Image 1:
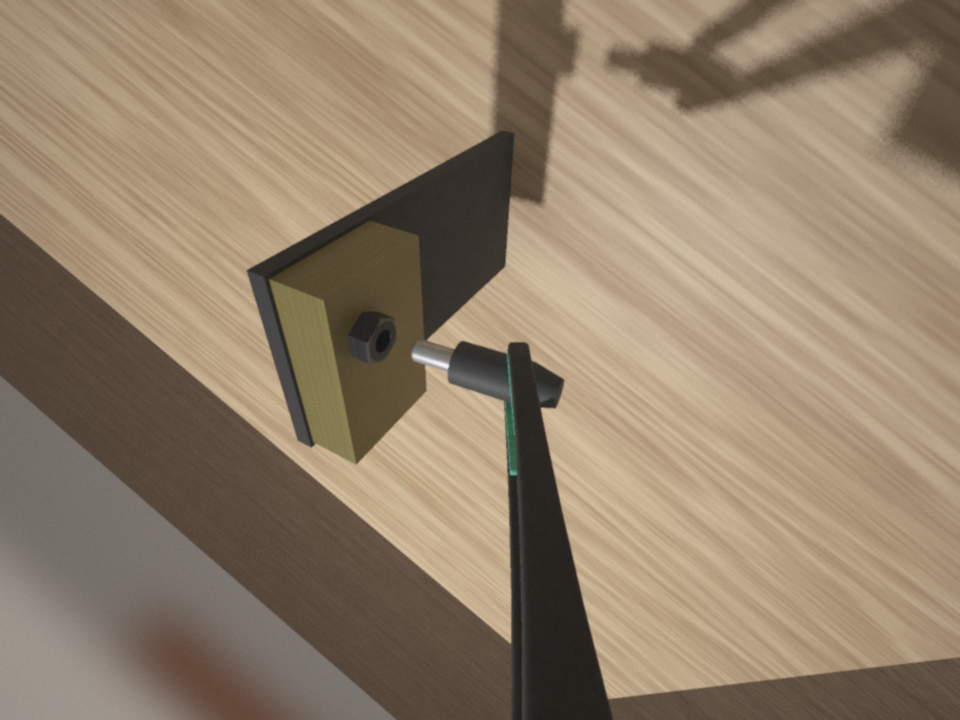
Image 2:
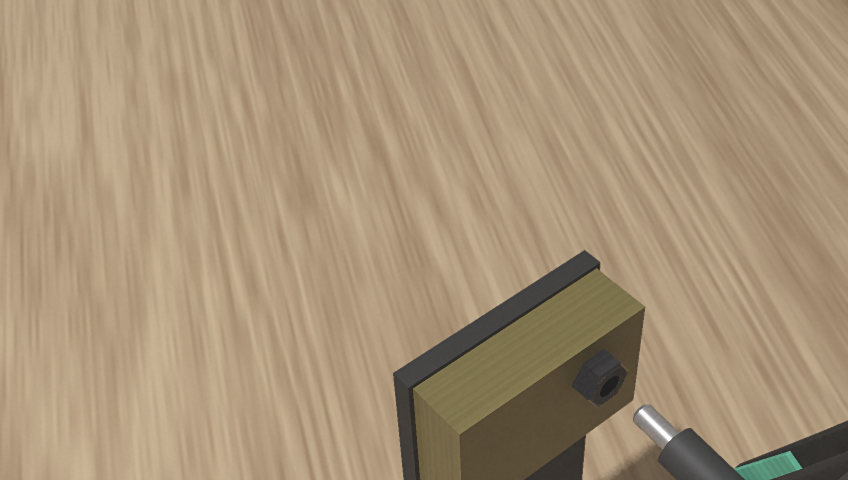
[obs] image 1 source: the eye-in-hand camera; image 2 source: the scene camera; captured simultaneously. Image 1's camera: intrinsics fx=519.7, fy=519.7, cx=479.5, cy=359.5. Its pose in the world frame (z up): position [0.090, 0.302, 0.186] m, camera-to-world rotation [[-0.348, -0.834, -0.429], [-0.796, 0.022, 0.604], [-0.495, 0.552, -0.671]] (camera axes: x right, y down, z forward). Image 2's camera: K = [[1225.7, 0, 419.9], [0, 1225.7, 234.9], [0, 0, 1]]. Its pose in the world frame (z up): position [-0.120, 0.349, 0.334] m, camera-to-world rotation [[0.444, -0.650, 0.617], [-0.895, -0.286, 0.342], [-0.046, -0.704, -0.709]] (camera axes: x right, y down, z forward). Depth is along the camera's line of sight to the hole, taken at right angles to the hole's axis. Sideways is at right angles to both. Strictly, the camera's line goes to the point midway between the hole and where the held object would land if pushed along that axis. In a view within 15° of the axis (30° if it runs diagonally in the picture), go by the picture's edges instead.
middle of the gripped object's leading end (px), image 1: x=414, y=349
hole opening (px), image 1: x=383, y=341
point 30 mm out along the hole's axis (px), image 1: x=491, y=385
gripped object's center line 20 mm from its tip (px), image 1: x=493, y=373
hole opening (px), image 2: x=609, y=386
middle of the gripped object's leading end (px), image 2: x=639, y=410
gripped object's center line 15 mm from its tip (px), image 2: x=688, y=458
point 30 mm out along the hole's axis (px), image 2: x=708, y=471
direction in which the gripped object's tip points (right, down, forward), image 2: [-0.62, -0.61, 0.49]
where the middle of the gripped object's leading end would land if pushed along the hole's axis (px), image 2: x=611, y=386
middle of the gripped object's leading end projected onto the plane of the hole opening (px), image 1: x=384, y=337
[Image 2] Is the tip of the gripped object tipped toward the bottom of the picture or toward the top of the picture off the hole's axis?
up
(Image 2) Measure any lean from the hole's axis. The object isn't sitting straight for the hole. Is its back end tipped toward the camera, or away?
Away
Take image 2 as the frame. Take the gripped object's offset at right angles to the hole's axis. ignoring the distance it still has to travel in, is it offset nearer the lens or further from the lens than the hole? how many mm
further from the lens, 1.0 mm
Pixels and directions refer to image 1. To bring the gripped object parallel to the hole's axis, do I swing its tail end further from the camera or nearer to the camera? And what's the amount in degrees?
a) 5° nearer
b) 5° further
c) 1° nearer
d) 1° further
a
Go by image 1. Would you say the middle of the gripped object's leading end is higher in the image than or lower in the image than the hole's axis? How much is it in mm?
1.1 mm higher
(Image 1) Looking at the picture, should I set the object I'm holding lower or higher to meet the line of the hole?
lower
